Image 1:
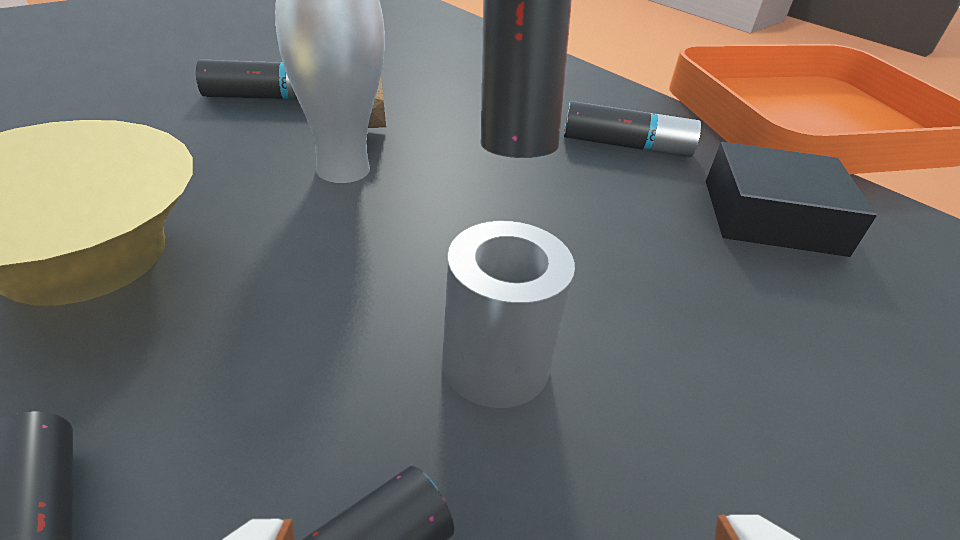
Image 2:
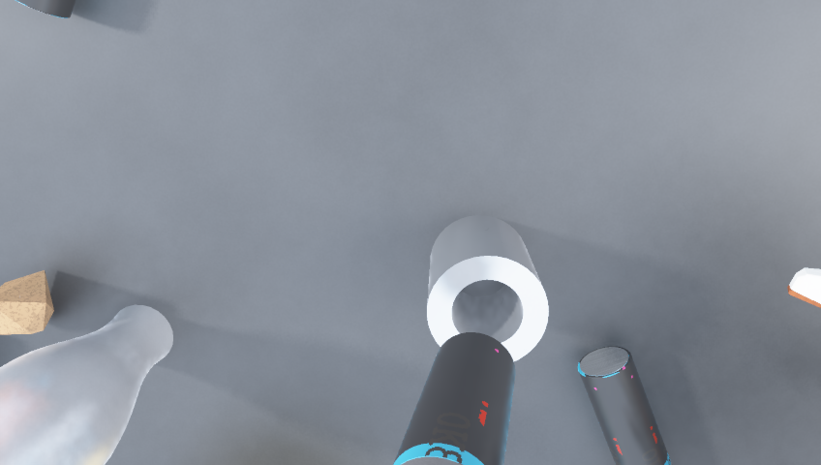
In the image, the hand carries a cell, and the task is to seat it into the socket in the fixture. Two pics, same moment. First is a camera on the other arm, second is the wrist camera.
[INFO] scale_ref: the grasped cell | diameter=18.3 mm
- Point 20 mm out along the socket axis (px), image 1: (521, 194)
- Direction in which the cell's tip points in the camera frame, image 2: [0.24, -0.27, 0.93]
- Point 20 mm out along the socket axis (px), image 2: (493, 347)
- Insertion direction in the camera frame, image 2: [0.07, -0.27, 0.96]
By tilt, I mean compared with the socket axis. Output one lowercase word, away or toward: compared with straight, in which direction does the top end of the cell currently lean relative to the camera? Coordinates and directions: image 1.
away
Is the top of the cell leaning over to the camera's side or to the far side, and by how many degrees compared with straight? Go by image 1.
To the far side, 9.1 degrees.
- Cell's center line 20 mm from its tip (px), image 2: (461, 419)
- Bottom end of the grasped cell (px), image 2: (474, 368)
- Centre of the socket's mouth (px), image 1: (511, 258)
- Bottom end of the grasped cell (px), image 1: (519, 145)
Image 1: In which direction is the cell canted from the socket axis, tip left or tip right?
Right
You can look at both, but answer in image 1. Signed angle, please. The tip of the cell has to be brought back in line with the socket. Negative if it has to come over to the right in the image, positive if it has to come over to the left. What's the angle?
4.7°
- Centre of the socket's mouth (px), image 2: (487, 313)
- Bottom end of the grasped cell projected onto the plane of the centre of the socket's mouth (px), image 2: (469, 312)
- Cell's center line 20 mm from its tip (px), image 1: (524, 56)
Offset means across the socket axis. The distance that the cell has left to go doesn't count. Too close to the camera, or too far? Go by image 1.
Too far.
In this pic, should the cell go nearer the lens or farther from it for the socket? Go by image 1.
Nearer
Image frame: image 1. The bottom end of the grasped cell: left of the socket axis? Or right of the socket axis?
Left
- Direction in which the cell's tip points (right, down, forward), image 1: [-0.02, 0.86, 0.51]
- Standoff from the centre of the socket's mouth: 30.4 mm
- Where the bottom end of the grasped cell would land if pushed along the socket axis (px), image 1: (505, 247)
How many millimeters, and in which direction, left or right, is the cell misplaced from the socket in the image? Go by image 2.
4.9 mm, left
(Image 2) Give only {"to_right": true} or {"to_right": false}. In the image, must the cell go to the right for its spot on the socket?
{"to_right": true}
